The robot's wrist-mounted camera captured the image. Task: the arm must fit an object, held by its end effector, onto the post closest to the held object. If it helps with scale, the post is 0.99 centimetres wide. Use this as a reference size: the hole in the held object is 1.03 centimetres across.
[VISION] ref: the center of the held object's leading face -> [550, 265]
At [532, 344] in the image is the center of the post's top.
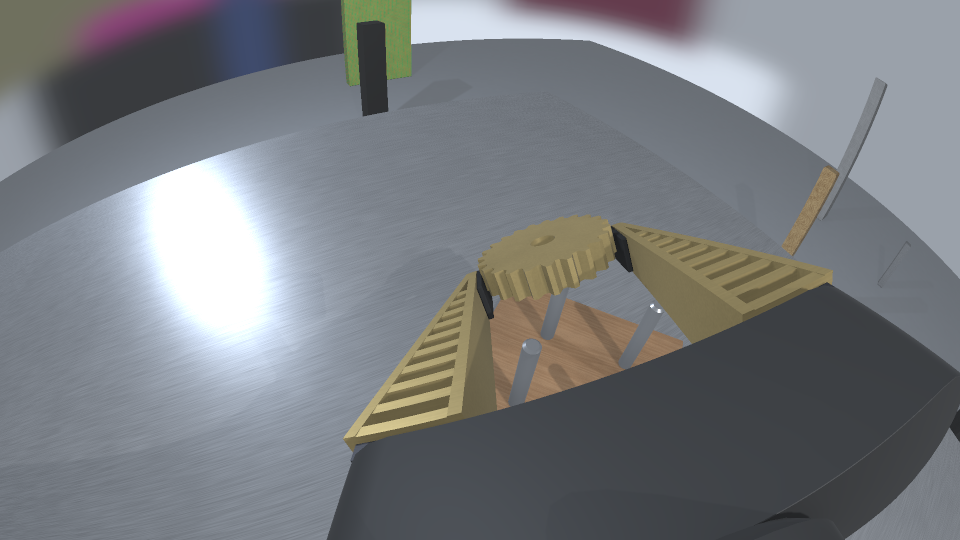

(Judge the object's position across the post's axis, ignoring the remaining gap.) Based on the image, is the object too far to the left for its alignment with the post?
Yes
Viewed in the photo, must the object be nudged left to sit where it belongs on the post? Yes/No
No
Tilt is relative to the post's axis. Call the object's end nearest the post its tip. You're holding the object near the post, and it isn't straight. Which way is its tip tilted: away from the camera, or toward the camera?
toward
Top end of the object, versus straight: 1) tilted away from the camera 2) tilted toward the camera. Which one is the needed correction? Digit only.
2
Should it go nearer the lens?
Yes
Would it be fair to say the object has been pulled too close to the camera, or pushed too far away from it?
pushed
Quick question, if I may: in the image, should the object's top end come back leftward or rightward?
It should come back 29° rightward.
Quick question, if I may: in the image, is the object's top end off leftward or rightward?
It is off 29° leftward.
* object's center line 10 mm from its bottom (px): [543, 243]
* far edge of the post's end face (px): [534, 339]
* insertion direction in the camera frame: [-0.06, 0.72, 0.69]
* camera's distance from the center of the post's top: 19.8 cm
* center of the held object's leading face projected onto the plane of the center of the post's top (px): [531, 339]
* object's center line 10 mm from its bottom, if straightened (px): [554, 246]
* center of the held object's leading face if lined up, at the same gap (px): [552, 270]
